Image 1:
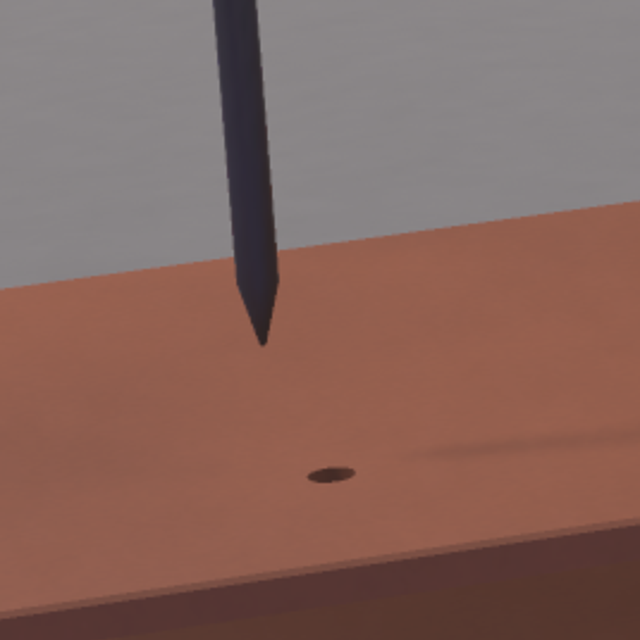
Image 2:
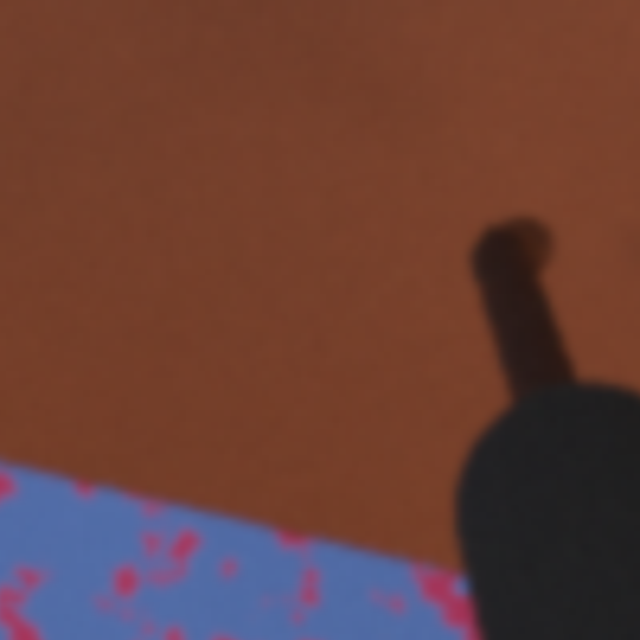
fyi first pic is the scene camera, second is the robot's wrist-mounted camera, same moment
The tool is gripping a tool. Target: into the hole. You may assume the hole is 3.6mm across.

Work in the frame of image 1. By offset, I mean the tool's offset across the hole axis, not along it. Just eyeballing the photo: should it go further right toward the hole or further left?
It should go further right.
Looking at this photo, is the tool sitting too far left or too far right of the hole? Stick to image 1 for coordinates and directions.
It's sitting too far left.
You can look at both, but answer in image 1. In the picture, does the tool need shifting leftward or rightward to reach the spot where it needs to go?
It needs shifting rightward.
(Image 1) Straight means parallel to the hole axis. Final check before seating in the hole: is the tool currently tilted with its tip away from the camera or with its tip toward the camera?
It is tilted with its tip 3° toward the camera.
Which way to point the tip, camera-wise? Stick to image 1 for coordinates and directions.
Away from the camera.
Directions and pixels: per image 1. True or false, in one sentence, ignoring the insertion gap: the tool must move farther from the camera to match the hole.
False, it must not move farther from the camera.
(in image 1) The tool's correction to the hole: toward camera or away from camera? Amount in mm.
Toward camera, 3 mm.
